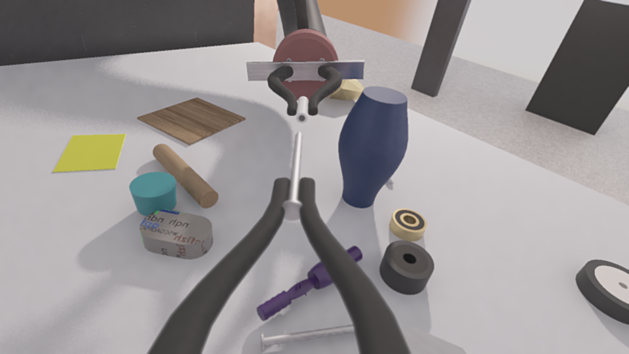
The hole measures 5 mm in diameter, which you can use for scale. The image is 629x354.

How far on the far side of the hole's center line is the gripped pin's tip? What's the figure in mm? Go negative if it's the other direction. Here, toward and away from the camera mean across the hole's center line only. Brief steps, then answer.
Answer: Tip at [299, 131], hole at [301, 118]
Gap along the axis ≈ 27.7 mm
Pushed straight in, it lands at [300, 115]
Its miss has a component of 2.7 px nearer to the camera
Scale that way ≈ 1.35 px/mm
Offset = 2.7 / 1.35 = 2.0 mm
Answer: -2.0
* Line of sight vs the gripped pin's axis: 24°
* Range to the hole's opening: 23.4 cm
